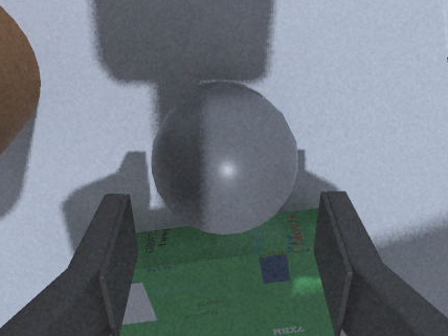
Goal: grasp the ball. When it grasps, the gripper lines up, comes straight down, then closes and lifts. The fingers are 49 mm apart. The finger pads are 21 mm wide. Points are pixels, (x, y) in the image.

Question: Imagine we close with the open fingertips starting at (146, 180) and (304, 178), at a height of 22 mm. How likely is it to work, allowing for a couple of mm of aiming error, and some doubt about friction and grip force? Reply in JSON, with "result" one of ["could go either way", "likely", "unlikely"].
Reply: {"result": "likely"}
